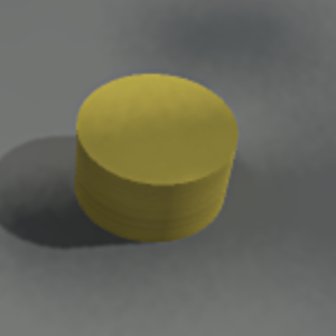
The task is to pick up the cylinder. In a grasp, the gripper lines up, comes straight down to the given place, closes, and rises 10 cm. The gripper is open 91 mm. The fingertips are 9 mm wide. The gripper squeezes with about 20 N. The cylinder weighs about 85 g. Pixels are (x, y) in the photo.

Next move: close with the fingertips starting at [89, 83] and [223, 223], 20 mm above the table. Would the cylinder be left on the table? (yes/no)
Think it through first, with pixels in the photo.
Way in: clear.
The fingers overlap it by 12 mm from their tips.
Width at the pads: 61 mm
Once gripped, the pads press on it head-on.
Weight: about 85 g
Center of mass: [153, 157], 1 mm horizontally from the middle of where it's gripped
The pads can hold that.
Answer: no
